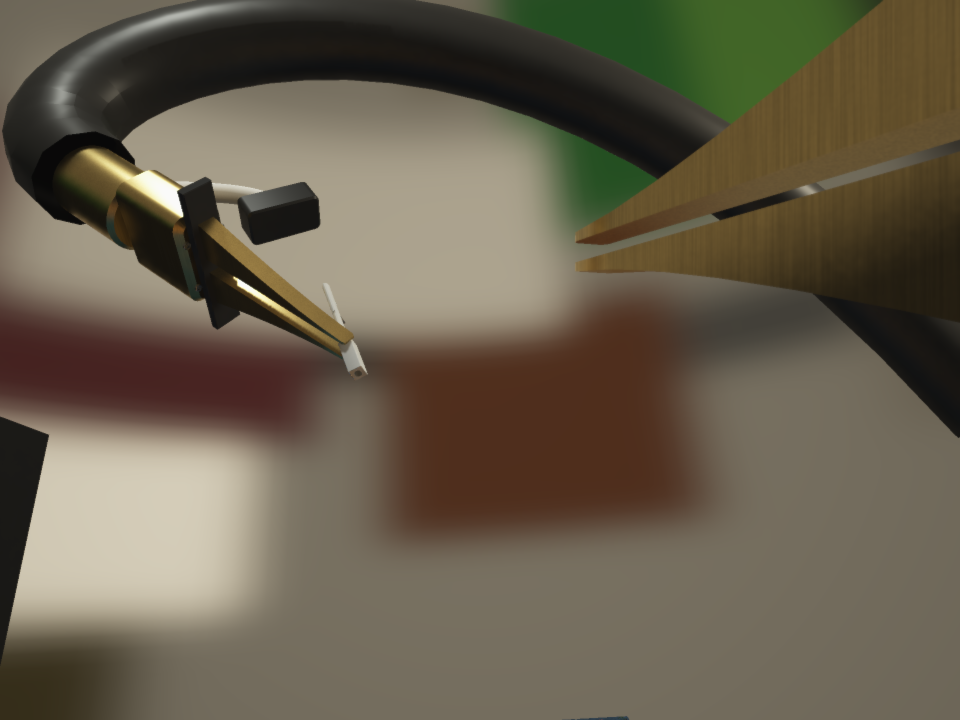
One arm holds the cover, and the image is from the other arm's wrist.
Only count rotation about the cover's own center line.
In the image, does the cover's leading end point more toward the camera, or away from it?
toward
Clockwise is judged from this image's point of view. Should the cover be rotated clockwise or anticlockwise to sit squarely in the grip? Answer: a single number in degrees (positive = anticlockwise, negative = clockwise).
-23
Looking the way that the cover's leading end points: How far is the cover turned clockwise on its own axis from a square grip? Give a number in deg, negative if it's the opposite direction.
23
